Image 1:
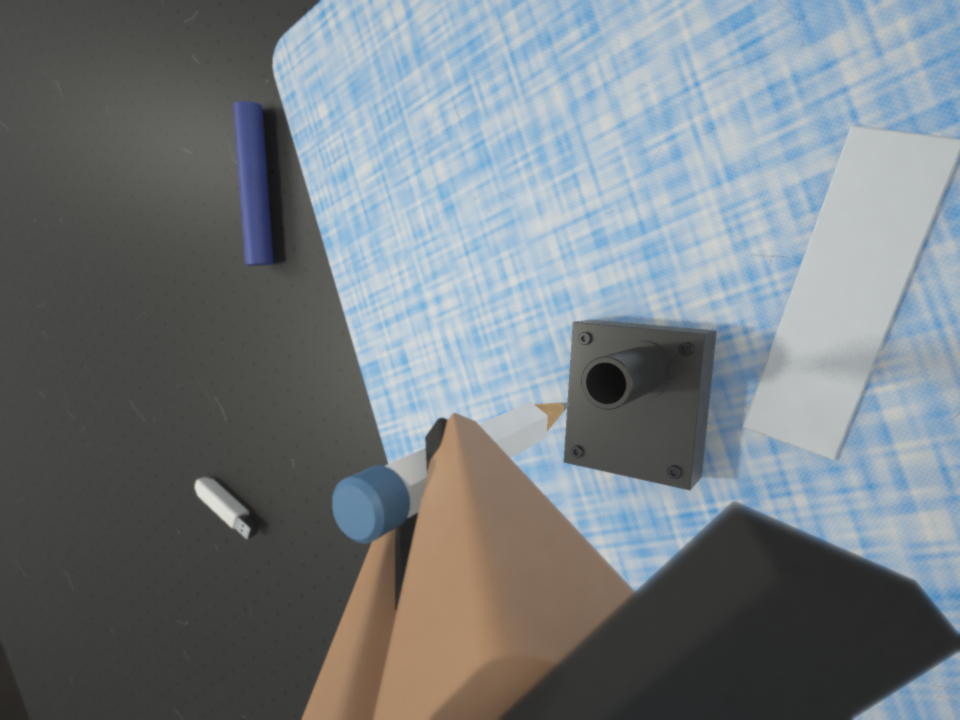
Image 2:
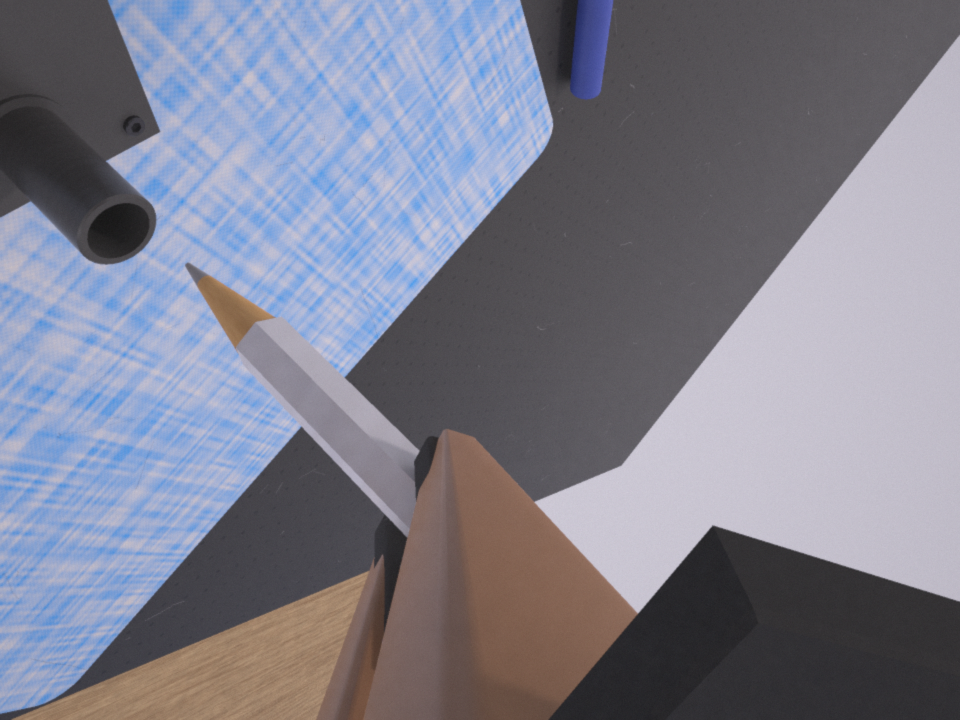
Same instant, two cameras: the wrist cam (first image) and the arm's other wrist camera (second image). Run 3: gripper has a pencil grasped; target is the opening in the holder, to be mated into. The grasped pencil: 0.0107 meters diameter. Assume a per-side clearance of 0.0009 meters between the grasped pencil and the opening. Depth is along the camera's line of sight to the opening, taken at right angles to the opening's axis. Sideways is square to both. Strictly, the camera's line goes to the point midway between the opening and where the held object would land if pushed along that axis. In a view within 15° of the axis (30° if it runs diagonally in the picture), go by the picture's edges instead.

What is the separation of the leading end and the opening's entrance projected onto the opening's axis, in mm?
19.1
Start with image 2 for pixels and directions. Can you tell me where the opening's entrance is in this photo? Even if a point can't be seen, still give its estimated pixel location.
(119, 231)
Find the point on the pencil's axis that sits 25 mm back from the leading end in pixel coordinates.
(268, 347)
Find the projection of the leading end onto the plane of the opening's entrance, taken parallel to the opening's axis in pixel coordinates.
(128, 208)
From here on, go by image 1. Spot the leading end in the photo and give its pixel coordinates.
(567, 404)
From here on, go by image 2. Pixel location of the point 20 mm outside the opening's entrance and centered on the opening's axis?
(179, 290)
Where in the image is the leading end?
(187, 264)
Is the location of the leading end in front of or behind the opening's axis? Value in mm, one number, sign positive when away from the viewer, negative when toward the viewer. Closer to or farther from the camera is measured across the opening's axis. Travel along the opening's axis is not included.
-2.7
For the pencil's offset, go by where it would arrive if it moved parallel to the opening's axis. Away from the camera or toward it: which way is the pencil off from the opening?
toward
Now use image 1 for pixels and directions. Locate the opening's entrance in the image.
(605, 383)
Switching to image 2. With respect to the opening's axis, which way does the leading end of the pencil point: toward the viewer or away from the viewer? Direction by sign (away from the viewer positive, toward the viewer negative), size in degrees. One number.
2
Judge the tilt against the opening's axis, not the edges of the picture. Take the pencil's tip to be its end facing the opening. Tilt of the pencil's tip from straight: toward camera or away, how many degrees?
Away, 2°
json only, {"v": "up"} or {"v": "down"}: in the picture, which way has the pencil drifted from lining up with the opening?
{"v": "up"}
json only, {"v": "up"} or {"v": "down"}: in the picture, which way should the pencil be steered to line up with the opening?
{"v": "down"}
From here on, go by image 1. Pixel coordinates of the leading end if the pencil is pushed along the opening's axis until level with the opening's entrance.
(593, 393)
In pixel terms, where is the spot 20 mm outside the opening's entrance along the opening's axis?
(578, 393)
